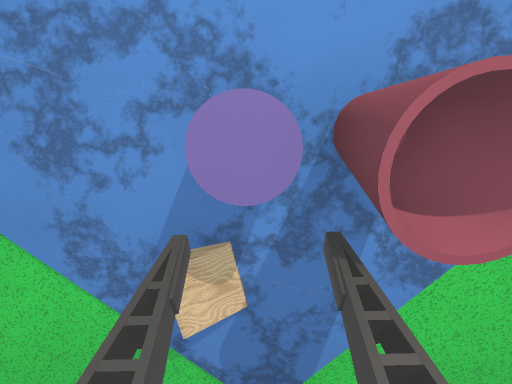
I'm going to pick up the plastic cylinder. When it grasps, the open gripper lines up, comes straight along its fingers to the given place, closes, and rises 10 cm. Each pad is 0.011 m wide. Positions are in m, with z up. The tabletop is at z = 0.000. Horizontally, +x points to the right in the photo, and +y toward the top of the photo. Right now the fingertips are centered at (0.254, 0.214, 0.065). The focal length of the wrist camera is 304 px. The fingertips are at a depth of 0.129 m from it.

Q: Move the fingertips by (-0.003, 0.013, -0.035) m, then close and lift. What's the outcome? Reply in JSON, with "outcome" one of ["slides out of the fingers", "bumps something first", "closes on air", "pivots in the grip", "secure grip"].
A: {"outcome": "slides out of the fingers"}
